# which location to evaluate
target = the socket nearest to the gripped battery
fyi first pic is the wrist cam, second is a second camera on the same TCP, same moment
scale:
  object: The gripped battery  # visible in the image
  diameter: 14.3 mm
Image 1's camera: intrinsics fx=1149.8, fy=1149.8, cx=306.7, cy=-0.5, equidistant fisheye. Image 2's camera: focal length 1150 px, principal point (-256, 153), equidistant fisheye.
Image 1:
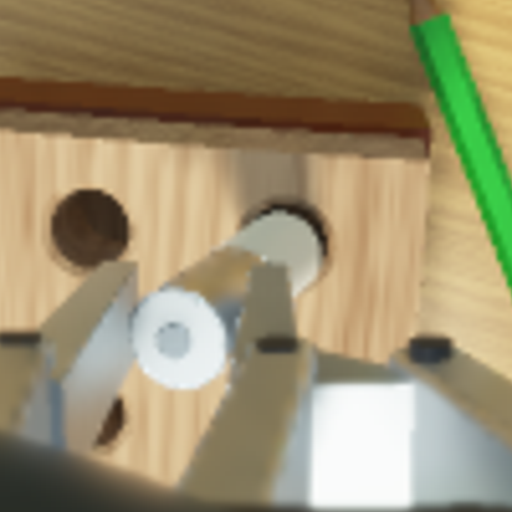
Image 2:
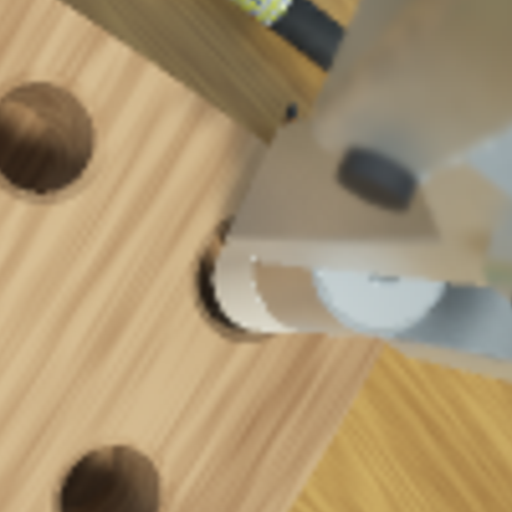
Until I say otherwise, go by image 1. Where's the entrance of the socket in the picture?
(285, 246)

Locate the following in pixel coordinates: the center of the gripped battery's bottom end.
(281, 252)

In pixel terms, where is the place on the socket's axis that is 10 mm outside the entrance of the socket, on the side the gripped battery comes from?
(280, 259)

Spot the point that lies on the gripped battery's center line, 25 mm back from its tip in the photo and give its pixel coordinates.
(235, 290)

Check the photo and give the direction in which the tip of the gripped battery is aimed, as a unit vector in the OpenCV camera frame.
[0.26, -0.03, 0.96]

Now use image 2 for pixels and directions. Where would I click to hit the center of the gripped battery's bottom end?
(263, 278)

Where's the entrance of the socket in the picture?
(251, 278)

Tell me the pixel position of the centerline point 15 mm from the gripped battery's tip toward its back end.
(291, 273)

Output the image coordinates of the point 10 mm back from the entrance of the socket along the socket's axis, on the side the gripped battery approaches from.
(281, 281)

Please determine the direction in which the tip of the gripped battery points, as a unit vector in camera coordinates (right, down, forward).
[0.21, 0.14, 0.97]

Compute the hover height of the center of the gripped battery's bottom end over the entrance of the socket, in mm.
4.7

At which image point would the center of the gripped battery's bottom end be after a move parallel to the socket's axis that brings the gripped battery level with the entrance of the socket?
(249, 277)

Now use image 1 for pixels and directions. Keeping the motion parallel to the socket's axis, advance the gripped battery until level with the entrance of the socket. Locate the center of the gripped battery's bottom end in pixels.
(283, 246)

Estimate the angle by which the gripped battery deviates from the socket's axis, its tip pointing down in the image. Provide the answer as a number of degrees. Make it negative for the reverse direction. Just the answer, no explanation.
-1

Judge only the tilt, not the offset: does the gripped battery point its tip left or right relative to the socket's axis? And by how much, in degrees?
12° right

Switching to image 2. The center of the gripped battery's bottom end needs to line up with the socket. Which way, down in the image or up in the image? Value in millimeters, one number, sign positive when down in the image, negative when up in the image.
0.1
